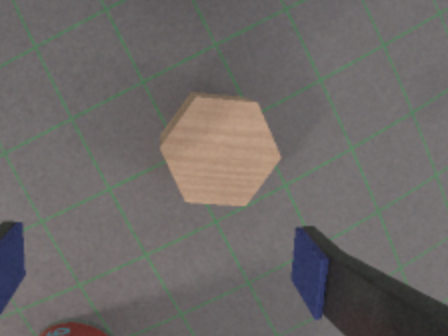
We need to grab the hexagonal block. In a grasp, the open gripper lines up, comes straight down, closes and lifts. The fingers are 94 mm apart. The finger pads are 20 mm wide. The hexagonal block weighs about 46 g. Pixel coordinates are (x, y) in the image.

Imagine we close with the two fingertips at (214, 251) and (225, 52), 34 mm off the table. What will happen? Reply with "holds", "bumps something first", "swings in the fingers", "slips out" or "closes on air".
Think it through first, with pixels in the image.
Way in: clear.
The fingers overlap it by 4 mm from their tips.
Width at the pads: 48 mm
Once gripped, the pads press on it head-on.
Weight: about 46 g
Center of mass: (216, 146), 0 mm horizontally from the middle of where it's gripped
The pads can hold that.
Answer: holds
